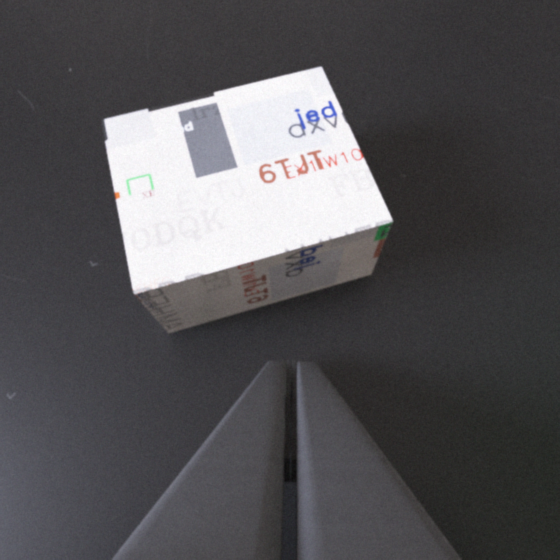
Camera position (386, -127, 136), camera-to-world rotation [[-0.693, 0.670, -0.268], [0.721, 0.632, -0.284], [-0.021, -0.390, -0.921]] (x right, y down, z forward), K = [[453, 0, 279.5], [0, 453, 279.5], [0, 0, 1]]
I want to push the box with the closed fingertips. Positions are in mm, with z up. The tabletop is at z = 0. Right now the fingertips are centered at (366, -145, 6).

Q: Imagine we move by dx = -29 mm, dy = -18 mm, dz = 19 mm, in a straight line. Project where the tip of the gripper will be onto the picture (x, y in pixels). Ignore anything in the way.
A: (314, 237)

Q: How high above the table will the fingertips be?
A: 24 mm

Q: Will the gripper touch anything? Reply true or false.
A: true
